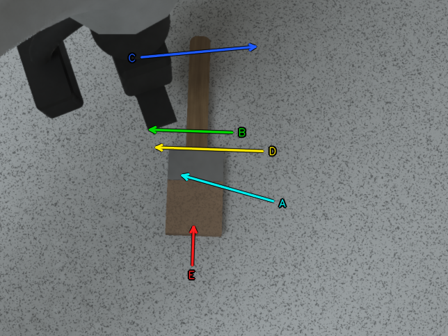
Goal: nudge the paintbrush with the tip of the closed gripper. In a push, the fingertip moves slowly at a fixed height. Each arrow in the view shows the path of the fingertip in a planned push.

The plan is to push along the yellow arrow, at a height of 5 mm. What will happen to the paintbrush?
It slides, and turns counterclockwise by about 20° (seen from above).
